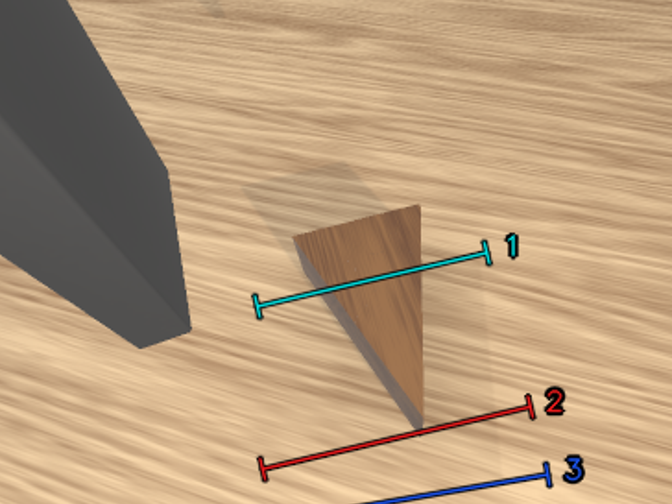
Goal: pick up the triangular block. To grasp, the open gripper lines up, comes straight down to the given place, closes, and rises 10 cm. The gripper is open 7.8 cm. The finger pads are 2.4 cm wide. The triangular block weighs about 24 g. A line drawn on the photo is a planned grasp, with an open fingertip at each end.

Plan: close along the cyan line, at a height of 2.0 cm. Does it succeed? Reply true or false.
true
